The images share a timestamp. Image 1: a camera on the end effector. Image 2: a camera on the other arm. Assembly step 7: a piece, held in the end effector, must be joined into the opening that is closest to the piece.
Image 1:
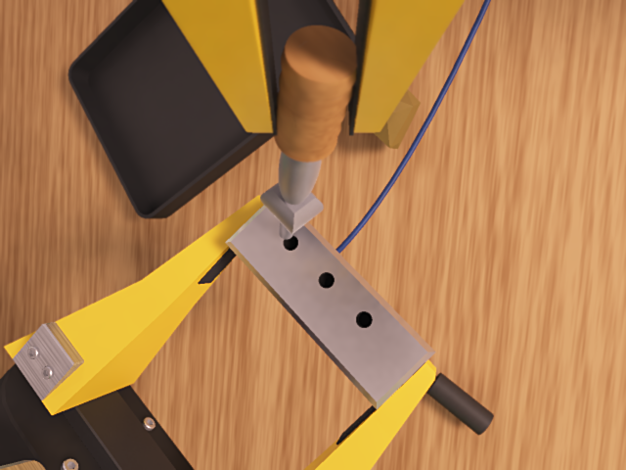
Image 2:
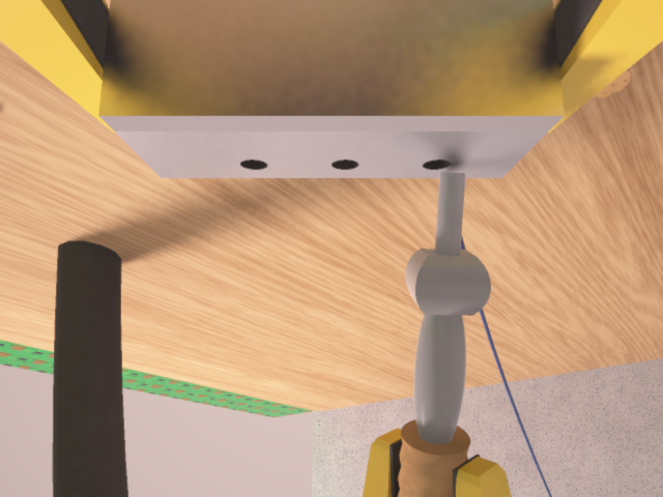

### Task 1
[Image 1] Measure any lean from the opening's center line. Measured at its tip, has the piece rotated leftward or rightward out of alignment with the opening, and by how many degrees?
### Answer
Leftward, 16°

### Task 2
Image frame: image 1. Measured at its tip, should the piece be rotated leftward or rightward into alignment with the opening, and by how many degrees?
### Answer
Rightward, 16°

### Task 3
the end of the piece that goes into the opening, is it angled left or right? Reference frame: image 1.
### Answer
left

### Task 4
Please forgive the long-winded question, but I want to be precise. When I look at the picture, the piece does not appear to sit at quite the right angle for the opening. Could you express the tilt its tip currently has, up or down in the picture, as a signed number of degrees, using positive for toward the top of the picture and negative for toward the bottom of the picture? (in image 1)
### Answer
-13°

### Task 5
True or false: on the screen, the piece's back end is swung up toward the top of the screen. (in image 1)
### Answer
True

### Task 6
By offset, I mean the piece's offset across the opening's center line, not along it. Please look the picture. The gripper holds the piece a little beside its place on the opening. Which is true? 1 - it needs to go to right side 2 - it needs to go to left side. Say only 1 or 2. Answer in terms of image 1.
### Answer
1

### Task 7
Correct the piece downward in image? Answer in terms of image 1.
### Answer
Yes

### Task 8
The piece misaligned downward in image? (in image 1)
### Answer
No
